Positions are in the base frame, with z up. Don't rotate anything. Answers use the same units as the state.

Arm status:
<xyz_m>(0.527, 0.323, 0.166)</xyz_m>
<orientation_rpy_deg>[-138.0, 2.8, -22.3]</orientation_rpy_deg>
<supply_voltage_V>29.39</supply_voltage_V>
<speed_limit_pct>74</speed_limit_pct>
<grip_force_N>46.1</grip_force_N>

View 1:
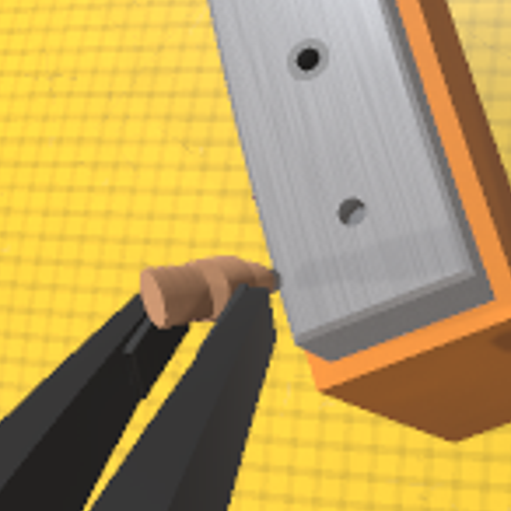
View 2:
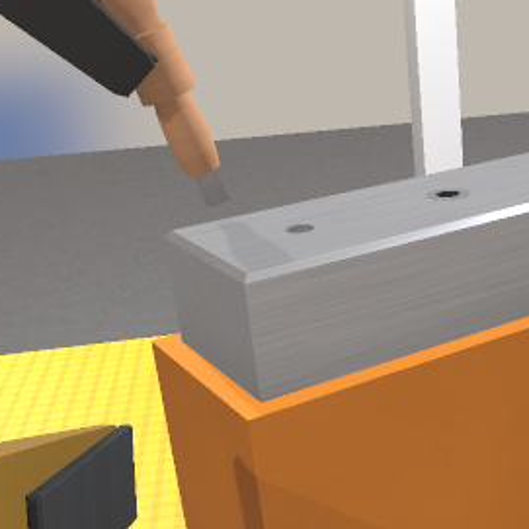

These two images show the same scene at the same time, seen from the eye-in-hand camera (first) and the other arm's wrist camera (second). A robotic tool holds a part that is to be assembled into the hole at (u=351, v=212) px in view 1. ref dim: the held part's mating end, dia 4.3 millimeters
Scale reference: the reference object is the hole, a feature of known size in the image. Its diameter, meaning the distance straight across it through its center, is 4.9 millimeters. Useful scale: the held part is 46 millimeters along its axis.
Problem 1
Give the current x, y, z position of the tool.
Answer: (0.527, 0.323, 0.166)
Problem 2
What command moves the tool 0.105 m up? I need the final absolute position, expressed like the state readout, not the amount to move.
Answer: (0.527, 0.323, 0.271)
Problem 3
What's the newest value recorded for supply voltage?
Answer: 29.39 V
